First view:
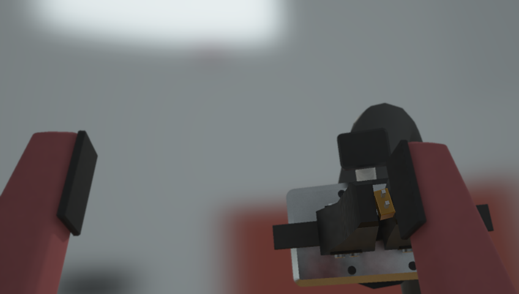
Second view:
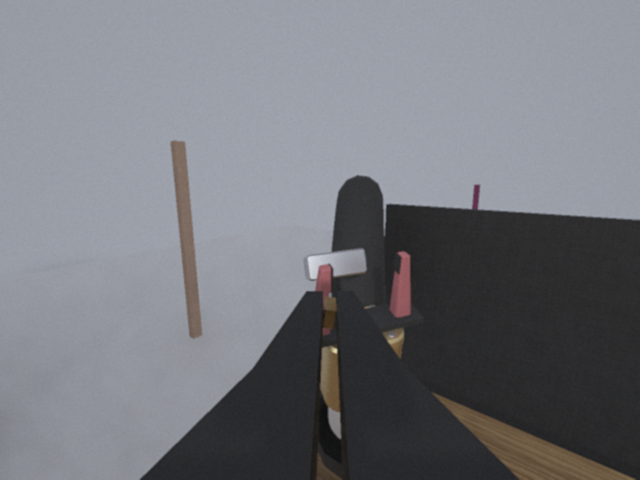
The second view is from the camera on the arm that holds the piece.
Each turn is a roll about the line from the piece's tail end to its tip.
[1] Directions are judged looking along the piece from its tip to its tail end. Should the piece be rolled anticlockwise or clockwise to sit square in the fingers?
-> Clockwise
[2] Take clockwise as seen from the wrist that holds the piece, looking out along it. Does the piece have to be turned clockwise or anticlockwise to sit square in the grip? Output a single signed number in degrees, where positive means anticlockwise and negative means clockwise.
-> 9
